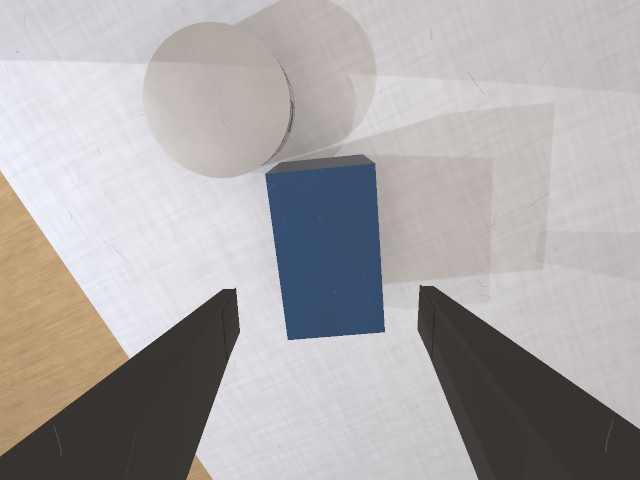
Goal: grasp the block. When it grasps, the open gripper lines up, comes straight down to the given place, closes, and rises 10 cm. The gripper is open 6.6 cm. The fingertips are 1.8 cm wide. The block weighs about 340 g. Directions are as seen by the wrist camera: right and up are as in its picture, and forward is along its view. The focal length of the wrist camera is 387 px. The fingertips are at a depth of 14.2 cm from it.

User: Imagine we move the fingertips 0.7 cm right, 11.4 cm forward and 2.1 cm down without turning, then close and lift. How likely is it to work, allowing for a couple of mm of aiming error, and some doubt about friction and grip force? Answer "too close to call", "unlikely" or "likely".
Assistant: likely

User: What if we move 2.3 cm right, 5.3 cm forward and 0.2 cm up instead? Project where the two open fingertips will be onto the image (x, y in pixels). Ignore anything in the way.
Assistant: (306, 287) and (437, 285)

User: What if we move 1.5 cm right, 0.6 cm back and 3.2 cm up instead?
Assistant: (278, 222) and (466, 219)

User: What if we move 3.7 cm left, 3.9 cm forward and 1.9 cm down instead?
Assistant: (177, 336) and (317, 334)

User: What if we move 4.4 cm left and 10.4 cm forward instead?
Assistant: (204, 280) and (307, 278)
